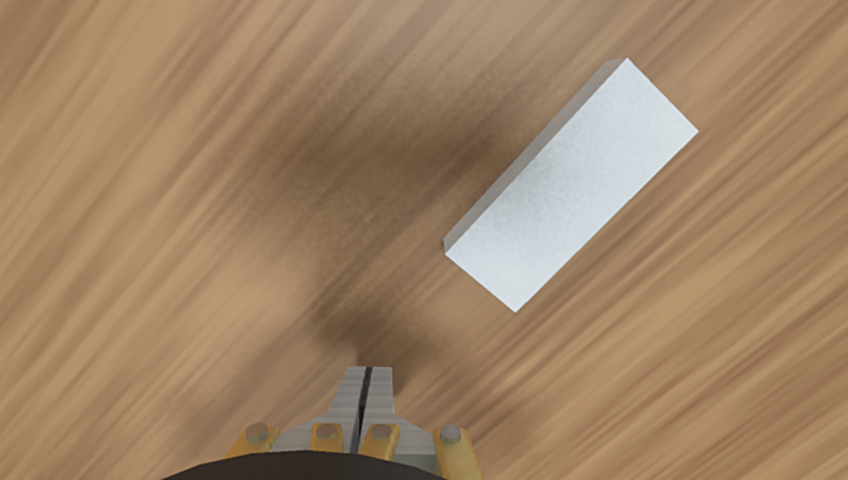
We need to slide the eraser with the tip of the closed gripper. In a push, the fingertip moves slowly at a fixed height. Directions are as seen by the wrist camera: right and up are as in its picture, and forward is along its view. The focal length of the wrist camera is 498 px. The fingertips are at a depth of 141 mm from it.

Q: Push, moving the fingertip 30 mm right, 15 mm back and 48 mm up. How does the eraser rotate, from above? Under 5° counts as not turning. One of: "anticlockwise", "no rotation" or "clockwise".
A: clockwise
